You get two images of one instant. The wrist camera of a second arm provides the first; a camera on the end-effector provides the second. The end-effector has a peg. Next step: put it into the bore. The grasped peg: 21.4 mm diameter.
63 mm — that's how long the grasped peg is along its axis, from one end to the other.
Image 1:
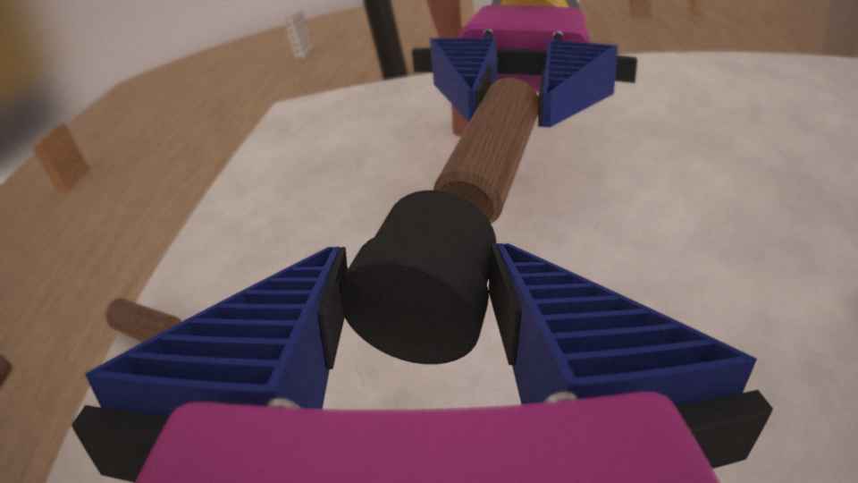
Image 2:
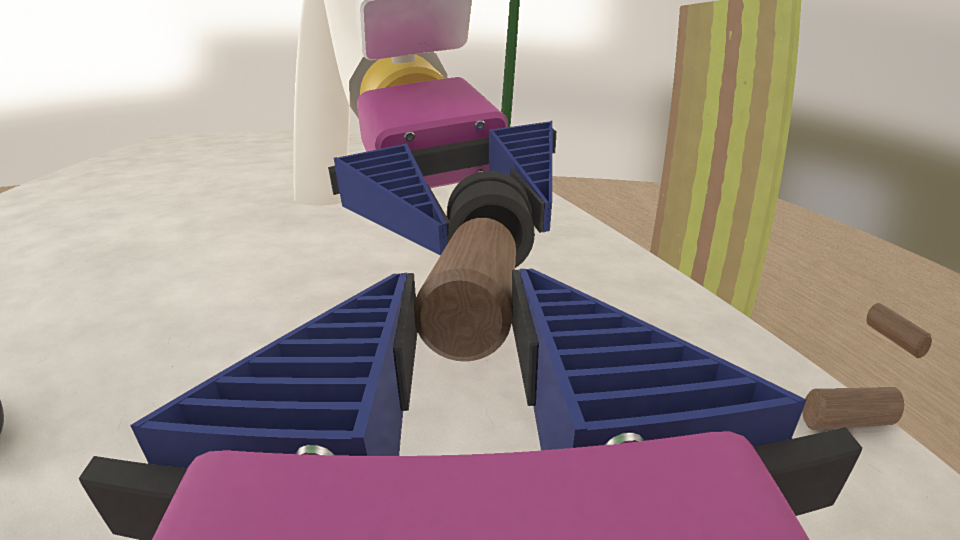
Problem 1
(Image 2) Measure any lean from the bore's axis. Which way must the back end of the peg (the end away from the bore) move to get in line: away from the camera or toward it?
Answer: Away from the camera

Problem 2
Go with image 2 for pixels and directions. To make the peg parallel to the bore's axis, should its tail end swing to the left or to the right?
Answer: right

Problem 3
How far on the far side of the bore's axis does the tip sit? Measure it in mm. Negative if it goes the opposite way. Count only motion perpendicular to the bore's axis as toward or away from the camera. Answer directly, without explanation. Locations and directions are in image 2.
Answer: -1.5

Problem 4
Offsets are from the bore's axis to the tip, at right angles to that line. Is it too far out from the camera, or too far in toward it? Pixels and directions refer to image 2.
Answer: Too far in toward the camera, 1.5 mm.
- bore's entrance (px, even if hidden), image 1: [440, 238]
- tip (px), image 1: [465, 204]
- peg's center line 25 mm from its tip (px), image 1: [488, 155]
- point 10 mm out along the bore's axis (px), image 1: [449, 217]
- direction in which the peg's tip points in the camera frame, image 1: [-0.36, 0.70, -0.62]
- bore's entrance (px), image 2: [491, 235]
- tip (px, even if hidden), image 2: [483, 249]
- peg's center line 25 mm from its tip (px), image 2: [476, 270]
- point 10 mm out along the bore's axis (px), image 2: [493, 246]
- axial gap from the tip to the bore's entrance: 15.4 mm
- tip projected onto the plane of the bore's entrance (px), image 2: [481, 233]
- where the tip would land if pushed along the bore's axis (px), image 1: [452, 236]
